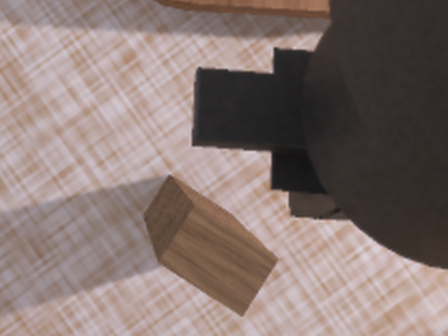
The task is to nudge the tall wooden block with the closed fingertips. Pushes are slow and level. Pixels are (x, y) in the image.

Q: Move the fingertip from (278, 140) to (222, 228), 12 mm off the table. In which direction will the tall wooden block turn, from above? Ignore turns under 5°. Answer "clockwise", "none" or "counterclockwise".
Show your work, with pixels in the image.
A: In the image, it goes mostly down.
The center of mass is at (200, 234). Projected to the push's height, it's at (188, 217).
The push's line passes right of the center of mass.
Pushing down, right of the center of mass, turns it clockwise.
Answer: clockwise
